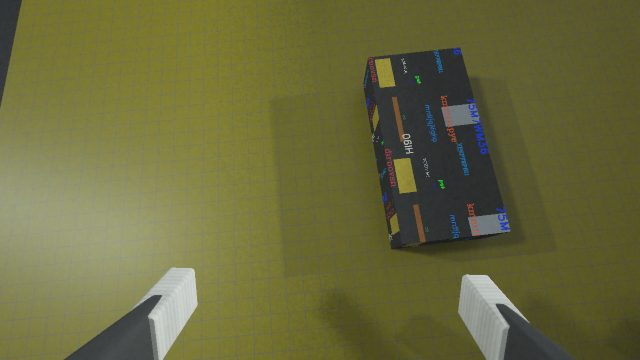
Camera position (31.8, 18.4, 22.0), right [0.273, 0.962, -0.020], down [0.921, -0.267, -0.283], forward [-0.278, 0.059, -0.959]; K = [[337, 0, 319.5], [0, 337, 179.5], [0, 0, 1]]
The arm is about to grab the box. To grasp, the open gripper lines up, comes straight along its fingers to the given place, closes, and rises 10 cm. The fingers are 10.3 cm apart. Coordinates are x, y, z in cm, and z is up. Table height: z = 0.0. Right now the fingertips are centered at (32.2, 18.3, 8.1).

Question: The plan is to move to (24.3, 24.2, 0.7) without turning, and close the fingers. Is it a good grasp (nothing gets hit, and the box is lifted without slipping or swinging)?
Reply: No
